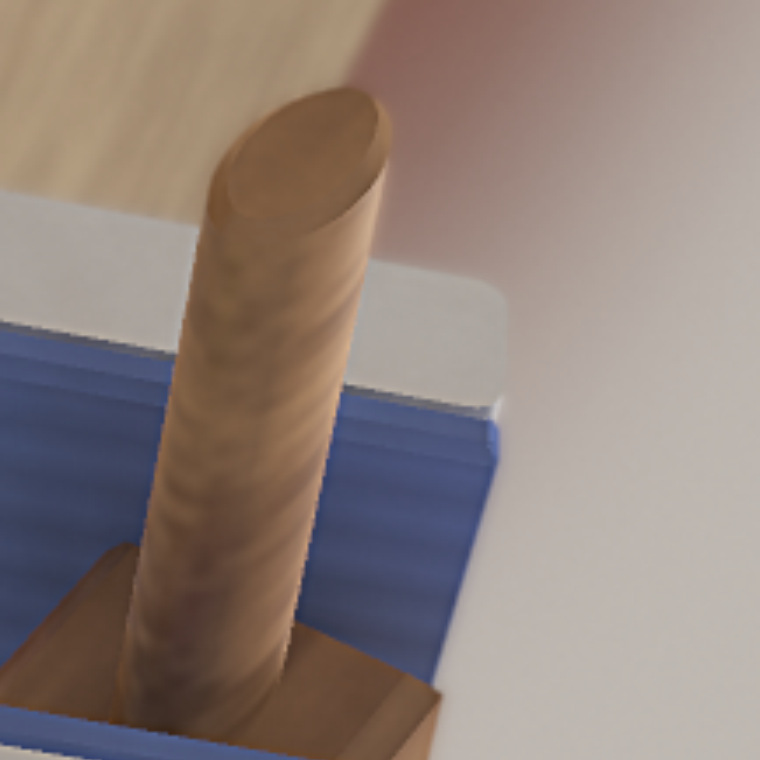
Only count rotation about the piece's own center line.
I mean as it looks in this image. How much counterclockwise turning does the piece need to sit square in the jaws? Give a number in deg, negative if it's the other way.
25
